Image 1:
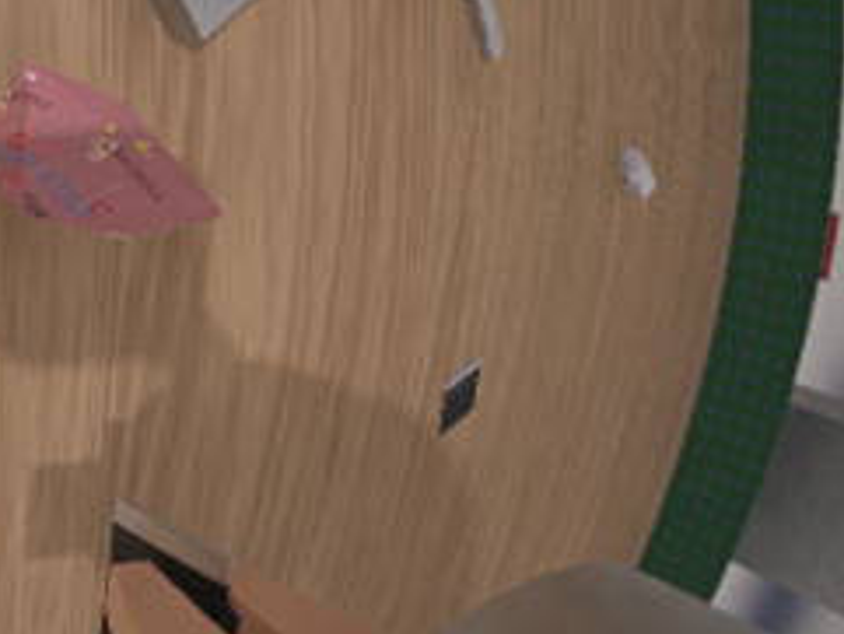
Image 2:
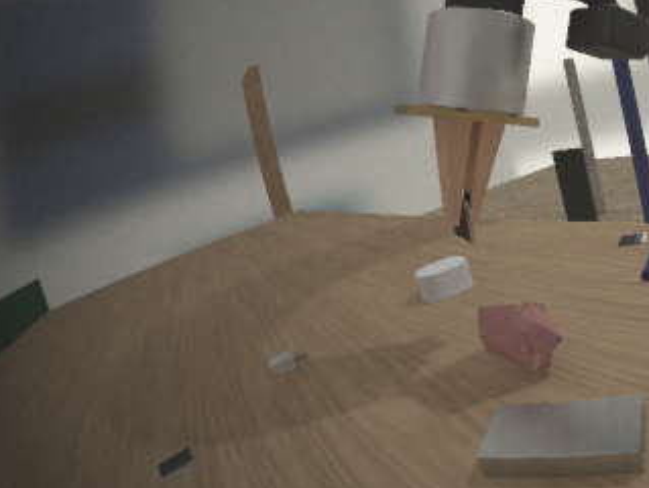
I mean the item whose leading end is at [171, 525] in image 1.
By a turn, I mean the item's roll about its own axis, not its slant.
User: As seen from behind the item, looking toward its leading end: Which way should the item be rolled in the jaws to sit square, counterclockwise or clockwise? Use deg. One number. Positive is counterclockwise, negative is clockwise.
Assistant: 17.0

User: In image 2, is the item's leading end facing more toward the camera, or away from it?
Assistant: Toward

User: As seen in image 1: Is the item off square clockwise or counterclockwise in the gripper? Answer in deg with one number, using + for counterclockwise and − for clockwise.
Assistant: 17.0

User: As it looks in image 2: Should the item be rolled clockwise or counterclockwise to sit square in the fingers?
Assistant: Clockwise
